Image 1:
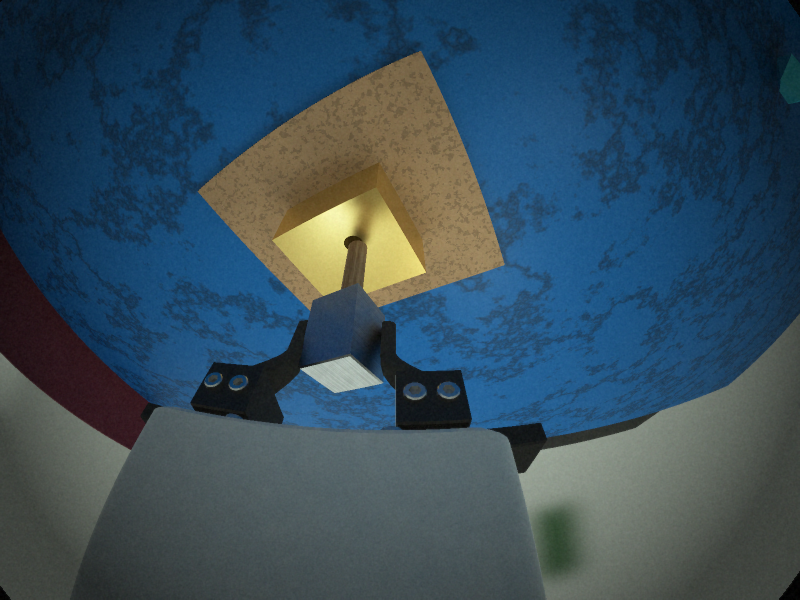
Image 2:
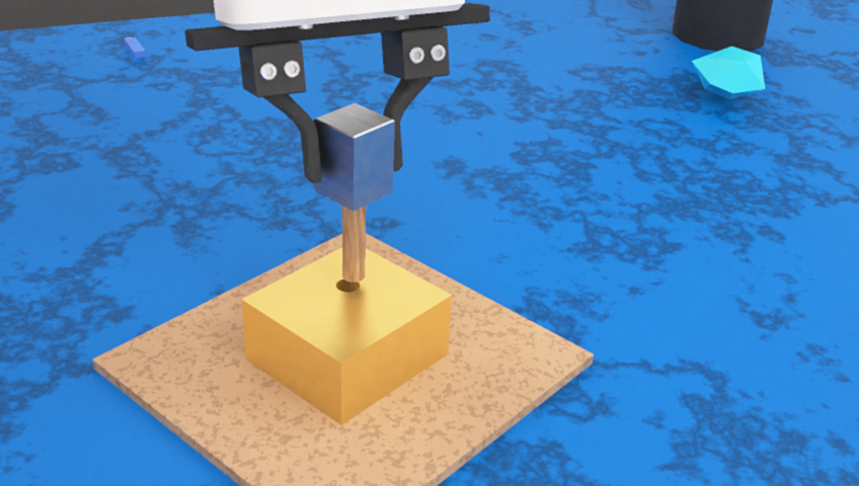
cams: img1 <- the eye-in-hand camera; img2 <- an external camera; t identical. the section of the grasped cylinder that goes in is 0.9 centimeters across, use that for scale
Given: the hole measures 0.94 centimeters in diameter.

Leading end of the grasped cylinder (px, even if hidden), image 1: (358, 246)
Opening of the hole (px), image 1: (353, 243)
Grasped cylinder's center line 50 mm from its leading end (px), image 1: (346, 332)
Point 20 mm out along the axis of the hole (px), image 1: (348, 271)
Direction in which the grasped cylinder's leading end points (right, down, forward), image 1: [0.00, -0.72, 0.69]
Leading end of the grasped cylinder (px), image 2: (353, 277)
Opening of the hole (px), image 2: (347, 285)
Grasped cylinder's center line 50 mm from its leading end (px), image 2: (354, 164)
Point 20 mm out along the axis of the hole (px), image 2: (347, 242)
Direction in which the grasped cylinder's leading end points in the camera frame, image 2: [-0.04, 0.85, 0.53]
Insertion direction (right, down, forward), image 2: [-0.04, 0.85, 0.53]
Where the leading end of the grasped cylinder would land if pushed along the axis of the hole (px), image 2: (353, 283)
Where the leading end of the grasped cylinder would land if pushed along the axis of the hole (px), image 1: (358, 243)
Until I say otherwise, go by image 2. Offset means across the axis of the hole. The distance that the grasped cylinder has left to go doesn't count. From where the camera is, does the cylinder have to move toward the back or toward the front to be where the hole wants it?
front
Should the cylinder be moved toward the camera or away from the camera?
toward the camera
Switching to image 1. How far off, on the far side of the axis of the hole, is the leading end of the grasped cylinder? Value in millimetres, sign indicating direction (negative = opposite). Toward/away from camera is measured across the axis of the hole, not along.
-1
